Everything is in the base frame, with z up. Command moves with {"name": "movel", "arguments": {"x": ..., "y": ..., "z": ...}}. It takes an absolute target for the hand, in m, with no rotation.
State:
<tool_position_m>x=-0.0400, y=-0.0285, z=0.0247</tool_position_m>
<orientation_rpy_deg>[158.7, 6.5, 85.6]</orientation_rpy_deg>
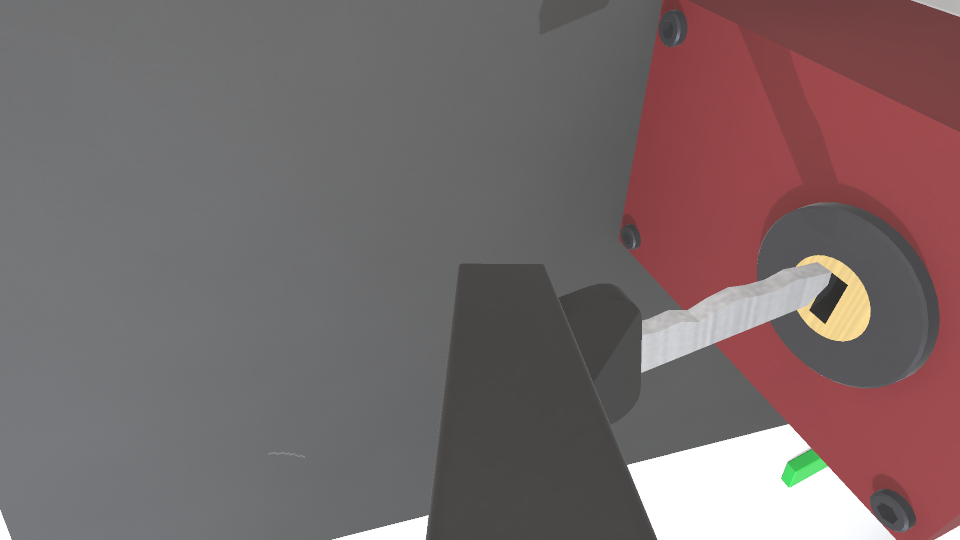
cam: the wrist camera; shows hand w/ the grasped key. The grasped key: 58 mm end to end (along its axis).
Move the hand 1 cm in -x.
{"name": "movel", "arguments": {"x": -0.0500, "y": -0.0285, "z": 0.0247}}
